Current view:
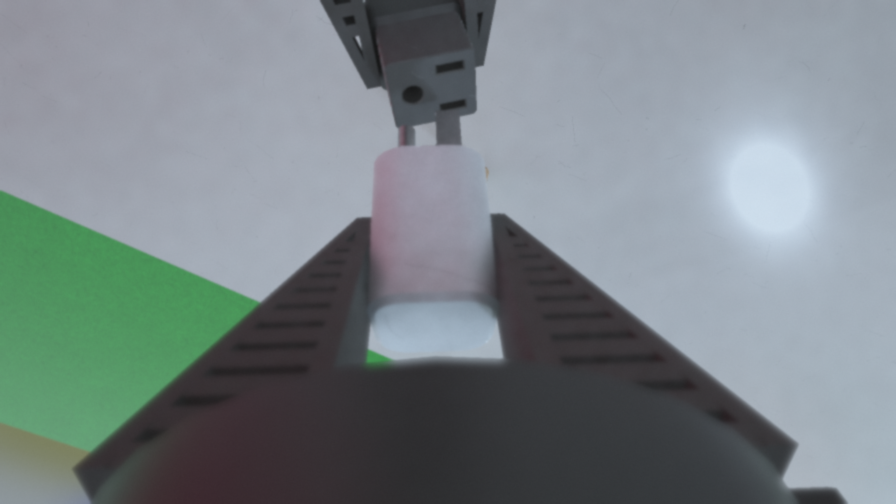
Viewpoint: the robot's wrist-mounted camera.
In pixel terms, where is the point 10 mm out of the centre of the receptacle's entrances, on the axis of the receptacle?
[441, 113]
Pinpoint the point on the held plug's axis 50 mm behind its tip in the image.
[433, 294]
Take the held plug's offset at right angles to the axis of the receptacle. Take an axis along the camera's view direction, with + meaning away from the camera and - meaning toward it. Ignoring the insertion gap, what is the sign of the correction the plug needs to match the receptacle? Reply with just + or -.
-
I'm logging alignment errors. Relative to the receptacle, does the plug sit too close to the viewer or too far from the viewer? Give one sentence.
It sits too far from the viewer.
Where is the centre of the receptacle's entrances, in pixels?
[433, 91]
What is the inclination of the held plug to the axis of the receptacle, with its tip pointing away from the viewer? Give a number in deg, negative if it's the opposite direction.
-4
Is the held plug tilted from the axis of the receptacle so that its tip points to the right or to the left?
Right
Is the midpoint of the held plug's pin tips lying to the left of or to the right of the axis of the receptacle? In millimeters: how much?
Left, 4.6 mm
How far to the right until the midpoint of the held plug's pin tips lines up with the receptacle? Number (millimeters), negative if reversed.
4.6
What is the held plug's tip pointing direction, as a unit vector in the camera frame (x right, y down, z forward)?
[-0.03, -0.85, 0.53]
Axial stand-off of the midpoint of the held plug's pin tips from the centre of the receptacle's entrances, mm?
10.0 mm
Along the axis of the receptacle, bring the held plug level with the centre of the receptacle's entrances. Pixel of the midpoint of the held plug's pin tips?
[421, 106]
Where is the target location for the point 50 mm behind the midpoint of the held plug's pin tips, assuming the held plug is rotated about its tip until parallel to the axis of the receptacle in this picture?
[473, 278]
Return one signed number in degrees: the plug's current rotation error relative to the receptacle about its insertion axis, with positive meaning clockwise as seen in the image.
4
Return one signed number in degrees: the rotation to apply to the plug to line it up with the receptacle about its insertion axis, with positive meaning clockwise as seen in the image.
-4
